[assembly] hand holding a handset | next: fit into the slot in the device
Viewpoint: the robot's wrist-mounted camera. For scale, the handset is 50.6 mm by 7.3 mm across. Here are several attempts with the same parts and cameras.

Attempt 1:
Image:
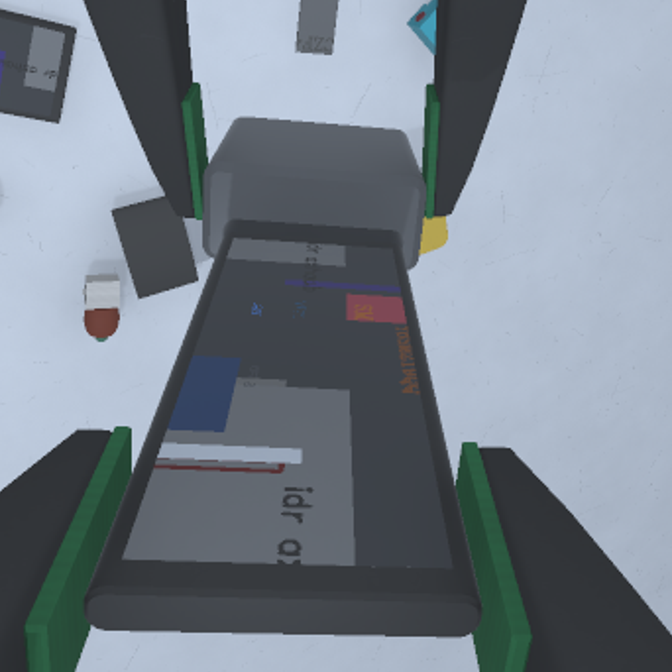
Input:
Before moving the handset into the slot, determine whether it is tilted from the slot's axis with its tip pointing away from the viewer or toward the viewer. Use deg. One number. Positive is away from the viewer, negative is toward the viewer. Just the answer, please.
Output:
0

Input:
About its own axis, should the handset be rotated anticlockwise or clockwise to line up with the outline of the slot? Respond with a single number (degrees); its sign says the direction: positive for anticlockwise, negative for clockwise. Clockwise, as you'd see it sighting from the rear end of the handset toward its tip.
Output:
0
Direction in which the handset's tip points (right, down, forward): [-0.06, -0.35, 0.94]

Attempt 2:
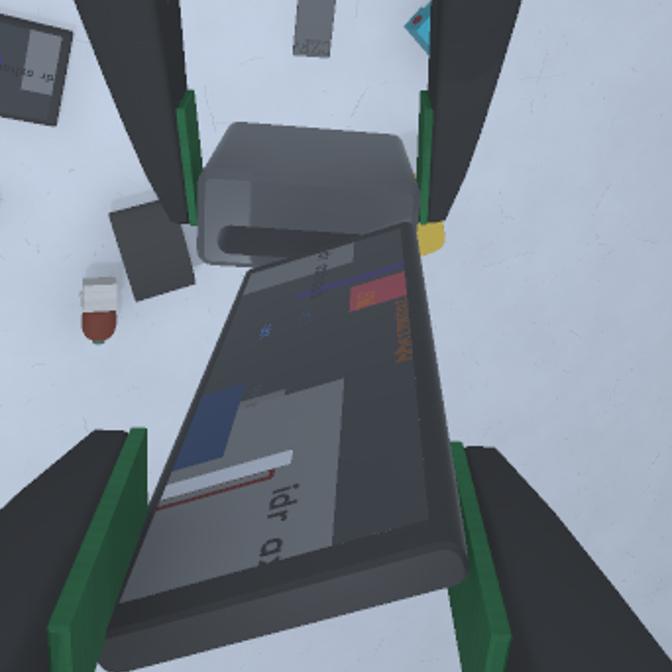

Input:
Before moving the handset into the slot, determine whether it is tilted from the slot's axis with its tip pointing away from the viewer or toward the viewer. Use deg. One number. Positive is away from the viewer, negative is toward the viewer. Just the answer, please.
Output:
+1

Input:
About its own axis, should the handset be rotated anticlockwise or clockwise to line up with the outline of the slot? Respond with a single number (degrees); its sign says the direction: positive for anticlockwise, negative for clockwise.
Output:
-23
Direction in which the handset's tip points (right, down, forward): [-0.02, -0.33, 0.95]

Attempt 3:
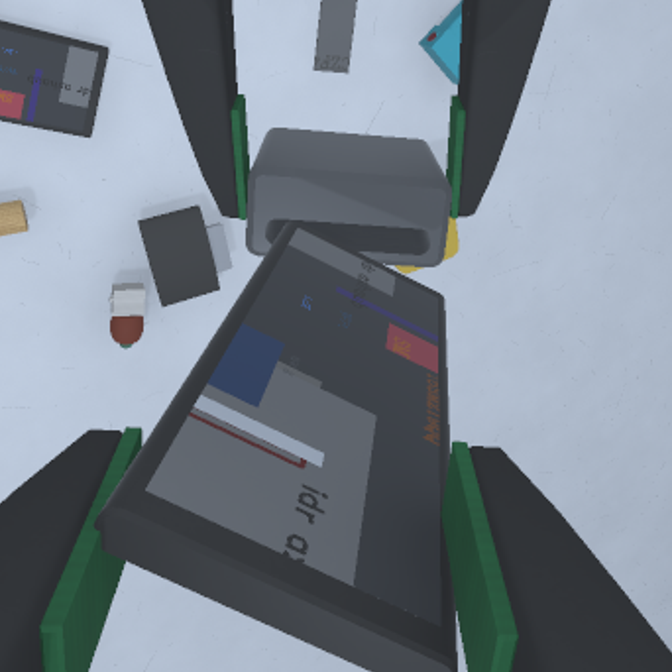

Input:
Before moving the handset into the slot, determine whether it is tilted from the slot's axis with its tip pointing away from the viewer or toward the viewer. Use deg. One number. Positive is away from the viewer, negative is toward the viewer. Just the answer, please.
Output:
+2

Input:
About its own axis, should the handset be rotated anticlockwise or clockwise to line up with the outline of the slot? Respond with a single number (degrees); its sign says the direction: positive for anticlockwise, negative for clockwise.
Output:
+22
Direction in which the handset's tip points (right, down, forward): [0.06, -0.30, 0.95]

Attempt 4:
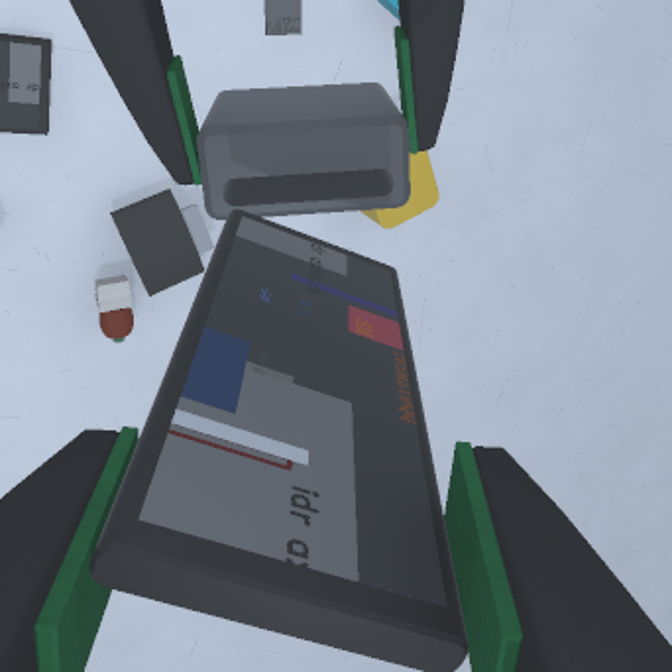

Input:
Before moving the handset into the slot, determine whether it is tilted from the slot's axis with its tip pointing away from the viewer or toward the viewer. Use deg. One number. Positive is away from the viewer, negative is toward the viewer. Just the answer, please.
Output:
0

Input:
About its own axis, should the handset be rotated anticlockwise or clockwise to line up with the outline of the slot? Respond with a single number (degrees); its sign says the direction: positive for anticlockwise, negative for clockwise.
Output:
+25
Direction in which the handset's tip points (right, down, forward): [-0.06, -0.35, 0.94]

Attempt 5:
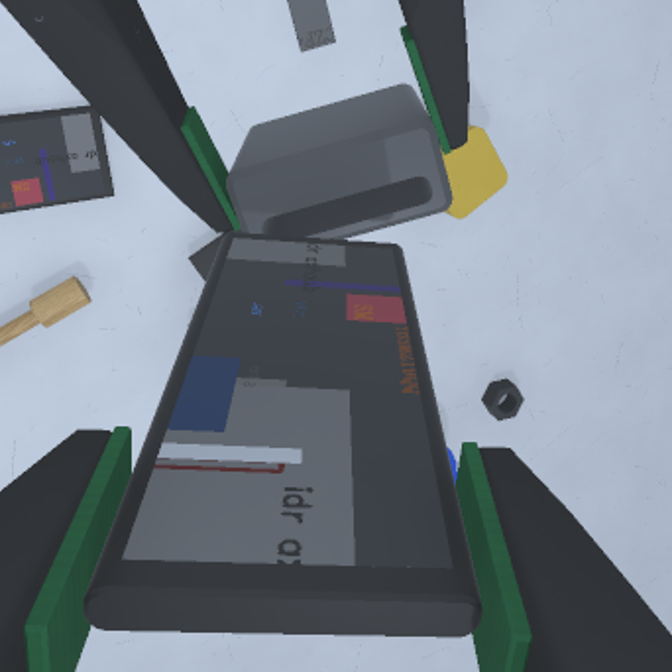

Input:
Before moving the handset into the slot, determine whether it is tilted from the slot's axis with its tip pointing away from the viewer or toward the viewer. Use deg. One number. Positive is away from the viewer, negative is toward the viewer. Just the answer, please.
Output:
0

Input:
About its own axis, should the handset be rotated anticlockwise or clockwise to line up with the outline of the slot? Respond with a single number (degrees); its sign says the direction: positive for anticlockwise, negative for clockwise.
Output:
+21
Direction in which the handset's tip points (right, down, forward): [-0.06, -0.35, 0.94]

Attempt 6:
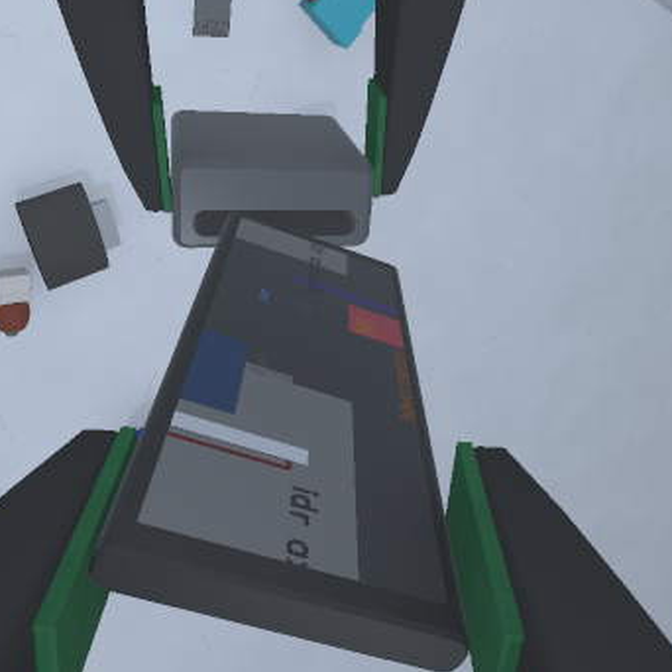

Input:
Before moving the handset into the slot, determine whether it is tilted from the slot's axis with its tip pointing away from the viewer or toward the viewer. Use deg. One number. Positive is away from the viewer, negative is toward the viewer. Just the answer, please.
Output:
+6

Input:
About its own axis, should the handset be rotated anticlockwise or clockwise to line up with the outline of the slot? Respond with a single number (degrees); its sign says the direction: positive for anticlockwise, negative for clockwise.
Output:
+17
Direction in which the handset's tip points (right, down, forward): [-0.06, -0.35, 0.94]

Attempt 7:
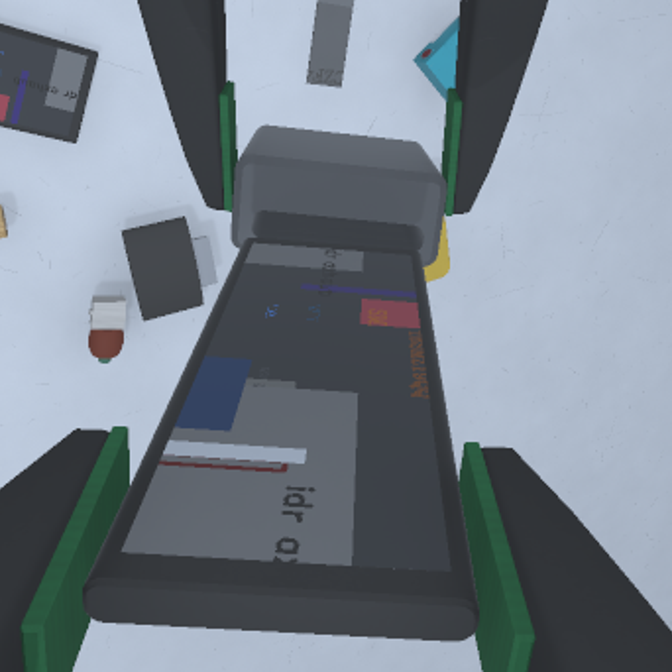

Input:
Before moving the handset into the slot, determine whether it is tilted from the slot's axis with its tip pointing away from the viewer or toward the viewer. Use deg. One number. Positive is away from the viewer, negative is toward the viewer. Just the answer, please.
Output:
-3

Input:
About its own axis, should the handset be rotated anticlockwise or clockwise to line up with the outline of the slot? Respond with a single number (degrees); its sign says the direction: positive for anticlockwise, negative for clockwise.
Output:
-2
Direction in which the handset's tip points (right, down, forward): [-0.02, -0.33, 0.94]

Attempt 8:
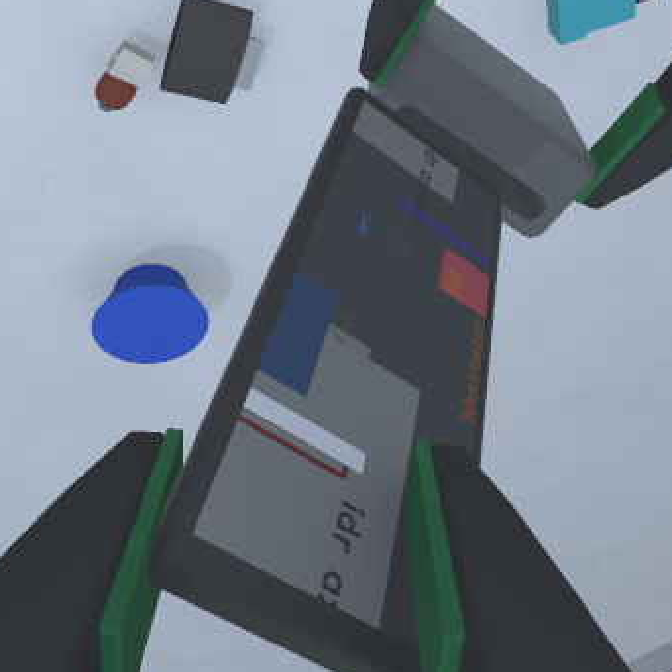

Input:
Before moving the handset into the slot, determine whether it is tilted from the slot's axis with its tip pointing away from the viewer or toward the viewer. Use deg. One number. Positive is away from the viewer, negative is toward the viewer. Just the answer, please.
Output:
-10

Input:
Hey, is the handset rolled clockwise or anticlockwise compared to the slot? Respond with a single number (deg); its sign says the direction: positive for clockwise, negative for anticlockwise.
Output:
+2
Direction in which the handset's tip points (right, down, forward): [0.17, -0.62, 0.77]
